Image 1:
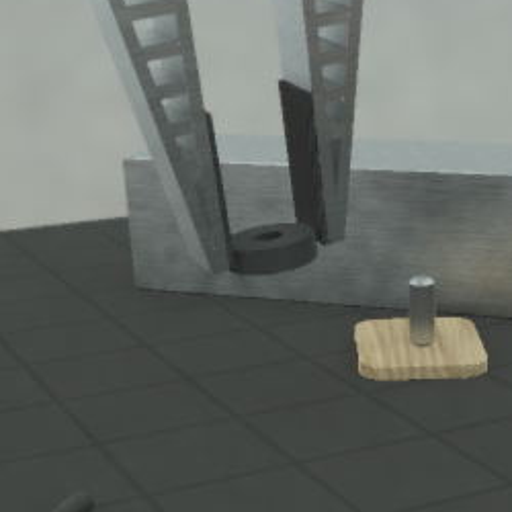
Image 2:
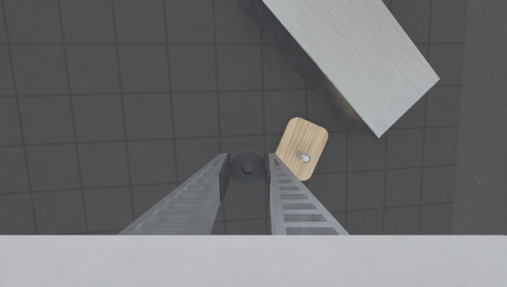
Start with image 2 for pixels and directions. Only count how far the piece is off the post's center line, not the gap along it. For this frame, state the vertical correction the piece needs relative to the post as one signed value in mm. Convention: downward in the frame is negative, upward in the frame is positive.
+2.1 mm
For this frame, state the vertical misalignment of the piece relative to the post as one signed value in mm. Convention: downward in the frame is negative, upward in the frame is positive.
-2.1 mm
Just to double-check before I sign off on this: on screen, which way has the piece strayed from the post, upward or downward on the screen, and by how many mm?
Downward, 2.1 mm
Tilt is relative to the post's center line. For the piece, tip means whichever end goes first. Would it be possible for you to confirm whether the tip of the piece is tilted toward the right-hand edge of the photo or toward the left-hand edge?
It is tilted toward the right-hand edge.
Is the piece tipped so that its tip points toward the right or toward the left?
Its tip points toward the right.
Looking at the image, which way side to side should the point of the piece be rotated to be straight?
Left
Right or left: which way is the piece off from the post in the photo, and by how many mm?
Left, 43.7 mm
